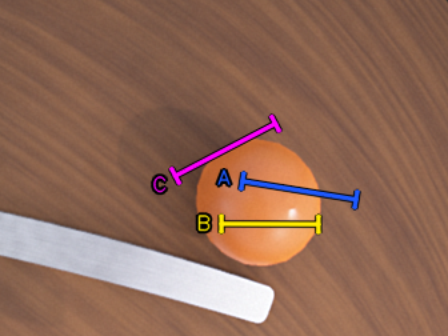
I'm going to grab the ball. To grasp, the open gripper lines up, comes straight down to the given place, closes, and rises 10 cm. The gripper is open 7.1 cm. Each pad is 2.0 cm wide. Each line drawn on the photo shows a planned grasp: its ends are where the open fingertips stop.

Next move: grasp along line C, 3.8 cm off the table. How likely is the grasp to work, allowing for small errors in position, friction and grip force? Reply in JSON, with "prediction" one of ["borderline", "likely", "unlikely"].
{"prediction": "unlikely"}
